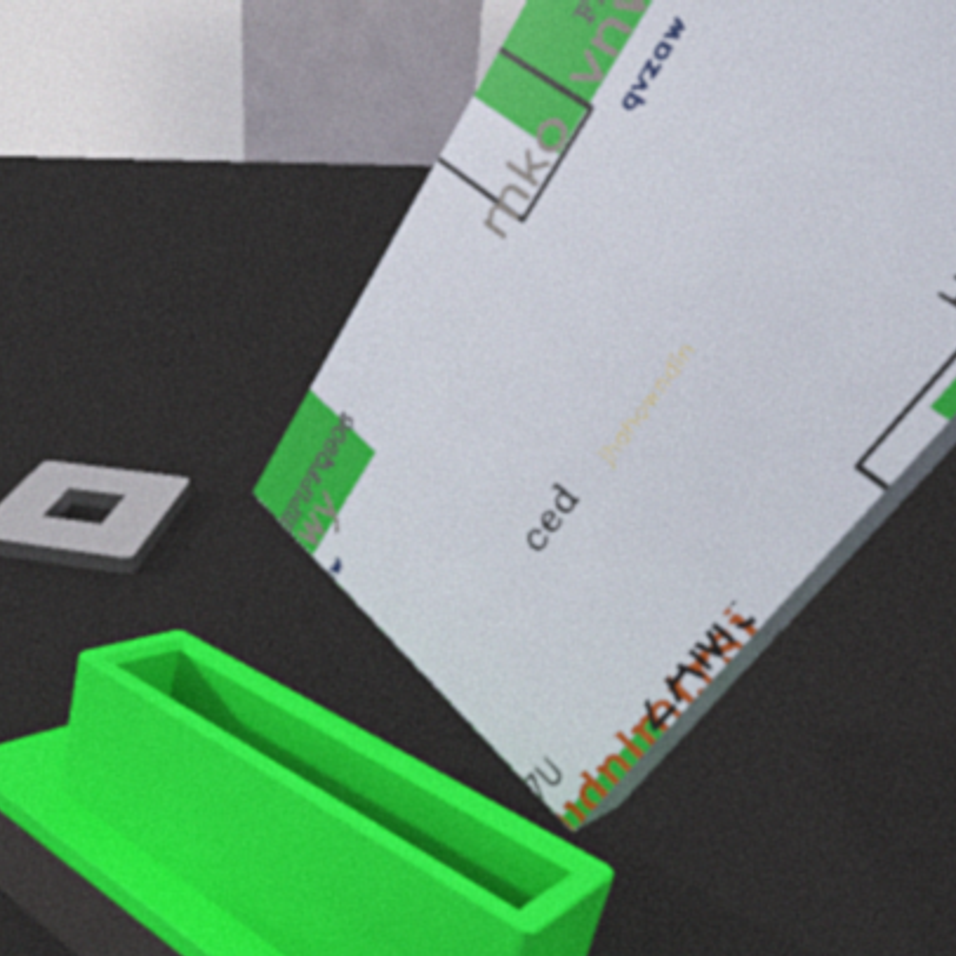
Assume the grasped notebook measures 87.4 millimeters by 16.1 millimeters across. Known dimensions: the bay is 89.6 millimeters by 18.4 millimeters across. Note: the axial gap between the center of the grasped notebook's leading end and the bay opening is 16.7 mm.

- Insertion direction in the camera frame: [-0.18, 0.93, 0.32]
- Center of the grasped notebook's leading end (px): (421, 639)
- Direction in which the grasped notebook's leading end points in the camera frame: [-0.43, 0.75, 0.51]
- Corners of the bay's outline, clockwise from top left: (112, 658), (180, 642), (575, 864), (518, 903)
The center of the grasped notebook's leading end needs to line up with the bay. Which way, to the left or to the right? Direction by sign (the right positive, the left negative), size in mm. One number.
-12.7
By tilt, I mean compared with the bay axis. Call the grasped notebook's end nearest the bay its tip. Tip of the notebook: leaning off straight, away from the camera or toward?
Away
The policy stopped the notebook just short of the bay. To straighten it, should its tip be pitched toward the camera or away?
Its tip should be pitched toward the camera.
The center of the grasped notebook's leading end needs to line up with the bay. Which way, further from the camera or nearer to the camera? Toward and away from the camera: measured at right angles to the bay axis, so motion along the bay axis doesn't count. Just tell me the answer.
Nearer
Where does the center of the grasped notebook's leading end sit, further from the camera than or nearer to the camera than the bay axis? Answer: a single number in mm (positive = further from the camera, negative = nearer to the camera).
21.2
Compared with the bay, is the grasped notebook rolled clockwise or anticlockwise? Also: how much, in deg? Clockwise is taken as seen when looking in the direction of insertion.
Clockwise, 2°
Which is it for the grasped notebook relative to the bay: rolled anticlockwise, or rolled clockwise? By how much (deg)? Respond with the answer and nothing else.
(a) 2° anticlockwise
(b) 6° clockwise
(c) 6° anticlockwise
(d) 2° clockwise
d
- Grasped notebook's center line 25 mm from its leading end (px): (494, 537)
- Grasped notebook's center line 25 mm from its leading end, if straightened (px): (454, 512)
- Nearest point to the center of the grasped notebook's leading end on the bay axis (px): (341, 664)
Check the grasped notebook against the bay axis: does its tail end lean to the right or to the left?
Right
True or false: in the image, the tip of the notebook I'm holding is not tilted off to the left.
False
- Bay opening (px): (320, 750)
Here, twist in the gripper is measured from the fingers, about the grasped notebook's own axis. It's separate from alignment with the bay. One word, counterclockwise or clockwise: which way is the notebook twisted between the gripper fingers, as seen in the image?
clockwise
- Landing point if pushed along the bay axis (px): (401, 719)
